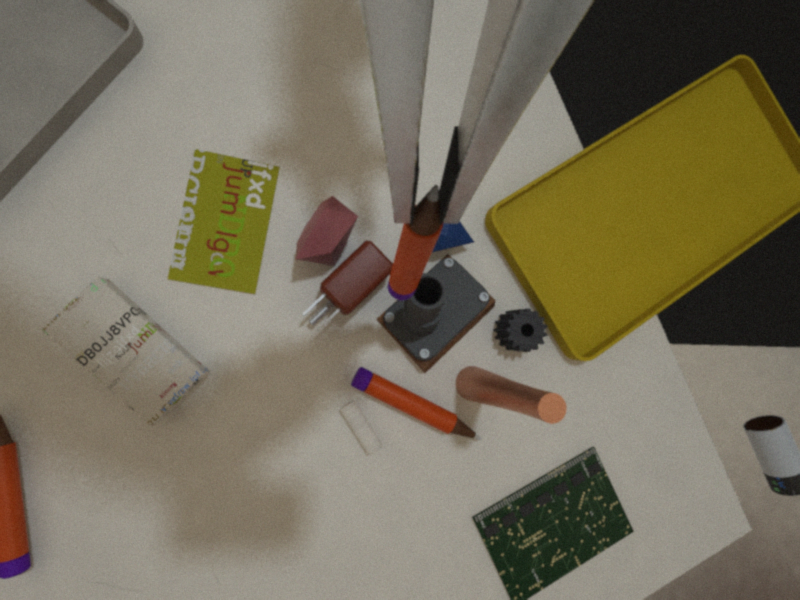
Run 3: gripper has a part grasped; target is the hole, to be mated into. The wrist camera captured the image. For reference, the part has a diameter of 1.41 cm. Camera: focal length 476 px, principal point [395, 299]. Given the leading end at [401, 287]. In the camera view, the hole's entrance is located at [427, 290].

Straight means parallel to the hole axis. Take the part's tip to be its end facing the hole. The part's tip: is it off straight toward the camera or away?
Toward, by 5°.
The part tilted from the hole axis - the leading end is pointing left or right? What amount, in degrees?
5° left
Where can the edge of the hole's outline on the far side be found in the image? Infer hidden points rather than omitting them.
[429, 277]
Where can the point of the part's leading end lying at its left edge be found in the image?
[389, 285]
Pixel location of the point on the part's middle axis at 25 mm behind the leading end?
[407, 269]
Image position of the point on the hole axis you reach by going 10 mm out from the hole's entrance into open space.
[429, 285]
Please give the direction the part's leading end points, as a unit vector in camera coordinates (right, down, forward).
[-0.11, 0.32, 0.94]
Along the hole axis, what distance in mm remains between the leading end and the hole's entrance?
4.6 mm
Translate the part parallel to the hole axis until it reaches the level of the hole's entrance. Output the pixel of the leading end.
[401, 290]
